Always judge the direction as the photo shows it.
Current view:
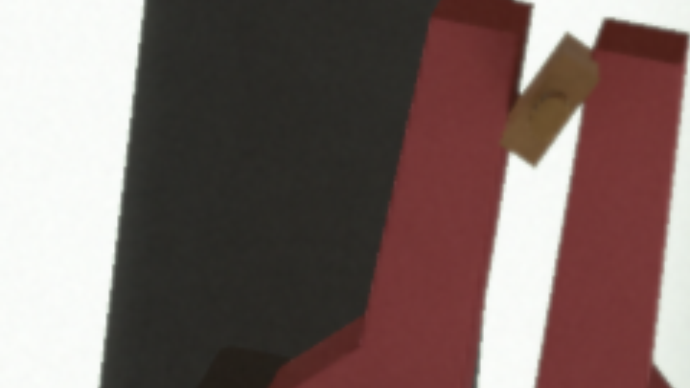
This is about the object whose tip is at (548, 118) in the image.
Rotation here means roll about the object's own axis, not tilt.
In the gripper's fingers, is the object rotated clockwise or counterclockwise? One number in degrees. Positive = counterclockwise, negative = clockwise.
-25
